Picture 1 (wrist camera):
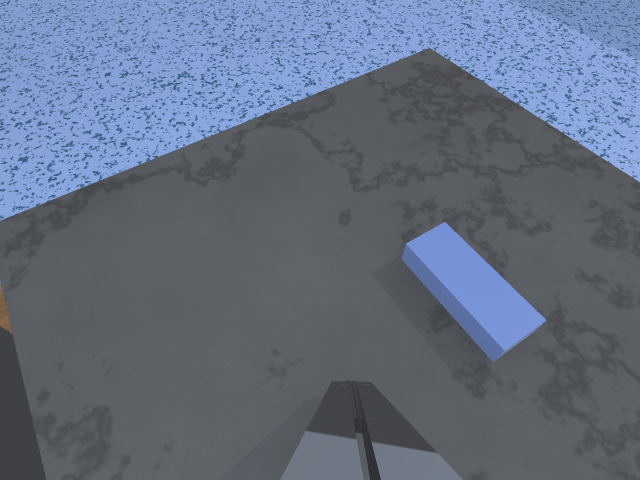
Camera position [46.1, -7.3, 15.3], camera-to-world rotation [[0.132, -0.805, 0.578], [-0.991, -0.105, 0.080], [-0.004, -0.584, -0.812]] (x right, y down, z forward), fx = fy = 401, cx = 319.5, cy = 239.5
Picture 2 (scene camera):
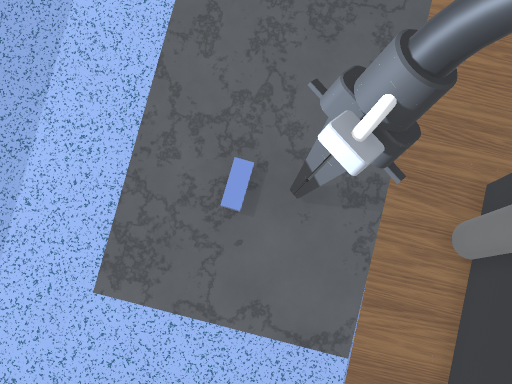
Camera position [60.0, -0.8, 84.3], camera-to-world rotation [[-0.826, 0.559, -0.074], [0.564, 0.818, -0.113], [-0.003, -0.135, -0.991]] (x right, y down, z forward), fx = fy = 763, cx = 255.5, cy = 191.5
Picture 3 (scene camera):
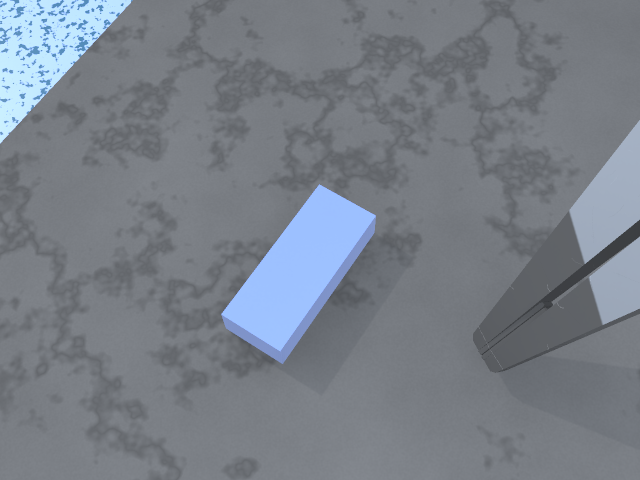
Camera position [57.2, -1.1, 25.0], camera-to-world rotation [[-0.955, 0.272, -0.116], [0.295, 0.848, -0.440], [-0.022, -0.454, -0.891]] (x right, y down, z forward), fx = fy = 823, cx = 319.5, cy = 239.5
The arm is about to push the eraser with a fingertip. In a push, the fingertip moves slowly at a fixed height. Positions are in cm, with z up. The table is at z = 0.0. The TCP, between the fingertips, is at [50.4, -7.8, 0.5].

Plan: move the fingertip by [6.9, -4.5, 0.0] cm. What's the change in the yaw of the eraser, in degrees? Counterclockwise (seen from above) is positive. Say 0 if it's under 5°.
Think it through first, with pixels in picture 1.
The push goes from [350, 387] to [463, 243].
In picture 1, it goes mostly up.
The center of mass is at [467, 286].
The push's line passes left of the center of mass.
Pushing up, left of the center of mass, turns it clockwise.
Answer: -41

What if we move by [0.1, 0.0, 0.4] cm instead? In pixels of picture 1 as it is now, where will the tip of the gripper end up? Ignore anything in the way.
[351, 381]

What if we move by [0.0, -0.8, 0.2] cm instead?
[374, 388]

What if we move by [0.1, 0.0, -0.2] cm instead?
[350, 385]

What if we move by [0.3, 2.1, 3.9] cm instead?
[288, 328]
